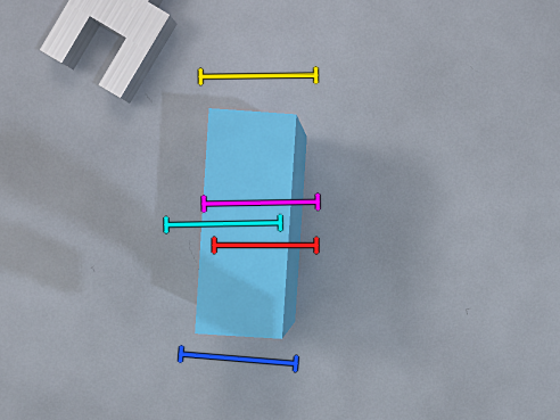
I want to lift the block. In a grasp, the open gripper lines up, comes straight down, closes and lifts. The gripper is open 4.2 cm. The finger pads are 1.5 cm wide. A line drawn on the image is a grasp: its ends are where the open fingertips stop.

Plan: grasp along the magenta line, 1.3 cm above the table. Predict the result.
It's held firmly, and lifts cleanly.
